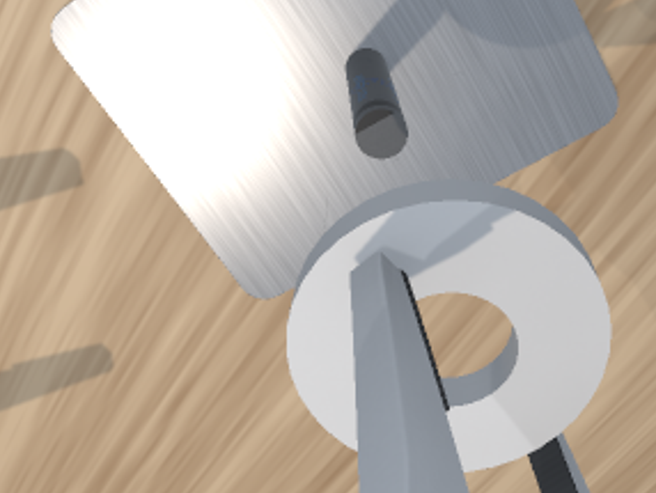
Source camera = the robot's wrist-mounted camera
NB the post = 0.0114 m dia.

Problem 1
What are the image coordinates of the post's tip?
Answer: (381,134)

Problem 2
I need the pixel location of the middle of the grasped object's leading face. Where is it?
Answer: (447,324)

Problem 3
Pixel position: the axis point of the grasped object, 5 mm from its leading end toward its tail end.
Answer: (449,343)

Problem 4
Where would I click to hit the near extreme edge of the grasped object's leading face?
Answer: (417,181)

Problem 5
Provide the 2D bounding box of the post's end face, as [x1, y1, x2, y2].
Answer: [355, 109, 407, 158]

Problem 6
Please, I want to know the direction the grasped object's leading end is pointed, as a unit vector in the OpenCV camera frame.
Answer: [0.19, -0.56, 0.81]

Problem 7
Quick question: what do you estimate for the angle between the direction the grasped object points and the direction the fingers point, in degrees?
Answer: 12°

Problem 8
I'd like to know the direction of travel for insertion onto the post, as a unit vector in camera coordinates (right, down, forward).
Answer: [0.11, -0.56, 0.82]

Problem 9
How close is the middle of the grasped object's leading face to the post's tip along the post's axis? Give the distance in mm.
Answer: 63.0 mm

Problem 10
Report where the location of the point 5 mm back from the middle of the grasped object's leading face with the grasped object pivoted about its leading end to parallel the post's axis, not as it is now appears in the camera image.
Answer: (451,343)

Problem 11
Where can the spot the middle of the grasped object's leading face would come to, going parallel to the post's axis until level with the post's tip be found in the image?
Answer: (406,163)

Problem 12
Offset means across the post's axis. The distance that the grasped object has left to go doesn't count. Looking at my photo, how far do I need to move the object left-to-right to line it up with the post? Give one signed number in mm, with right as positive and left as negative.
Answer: -3.8 mm

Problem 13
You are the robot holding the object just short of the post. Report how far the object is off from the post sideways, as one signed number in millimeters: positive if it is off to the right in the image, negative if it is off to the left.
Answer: +3.8 mm

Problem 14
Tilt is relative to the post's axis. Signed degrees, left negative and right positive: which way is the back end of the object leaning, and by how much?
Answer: -4°

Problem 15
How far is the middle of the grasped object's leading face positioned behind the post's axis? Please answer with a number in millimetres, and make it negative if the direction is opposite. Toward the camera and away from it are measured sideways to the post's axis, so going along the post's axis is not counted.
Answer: 7.8

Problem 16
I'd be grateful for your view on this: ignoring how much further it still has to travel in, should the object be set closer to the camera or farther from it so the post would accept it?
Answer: closer
